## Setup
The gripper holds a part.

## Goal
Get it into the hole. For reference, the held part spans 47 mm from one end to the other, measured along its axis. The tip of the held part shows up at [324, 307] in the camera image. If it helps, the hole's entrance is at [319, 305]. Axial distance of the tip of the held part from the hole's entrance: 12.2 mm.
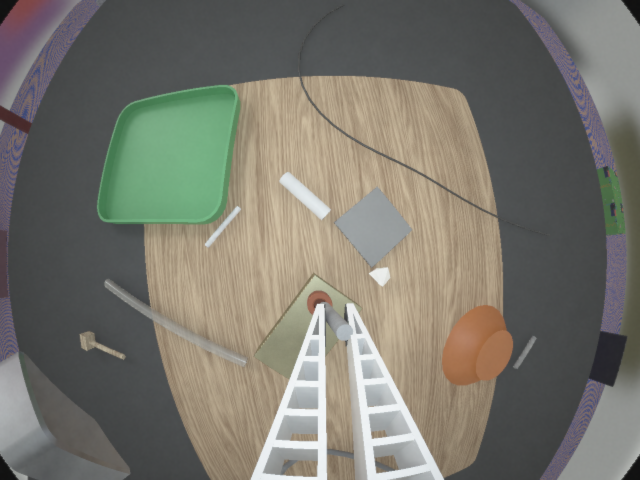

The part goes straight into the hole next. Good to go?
No. Tilt the part's rear end 6.1 degrees to the left, pivoting on its tip. Shift the part 1.8 mm to the left and 0.8 mm toward the bottom of the picture. Then slide it straight in.
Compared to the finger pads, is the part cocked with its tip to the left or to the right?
left
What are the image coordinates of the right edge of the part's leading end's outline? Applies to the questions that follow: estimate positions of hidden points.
[330, 307]
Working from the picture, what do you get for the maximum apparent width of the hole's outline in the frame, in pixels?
12 px
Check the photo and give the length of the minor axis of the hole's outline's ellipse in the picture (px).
12 px
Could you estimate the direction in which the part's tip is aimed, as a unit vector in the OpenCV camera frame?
[-0.17, 0.04, 0.98]
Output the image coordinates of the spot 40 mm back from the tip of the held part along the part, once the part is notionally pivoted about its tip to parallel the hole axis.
[331, 325]
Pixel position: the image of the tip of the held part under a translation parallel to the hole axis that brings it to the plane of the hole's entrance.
[322, 303]
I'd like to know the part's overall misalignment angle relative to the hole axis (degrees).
6.3 degrees
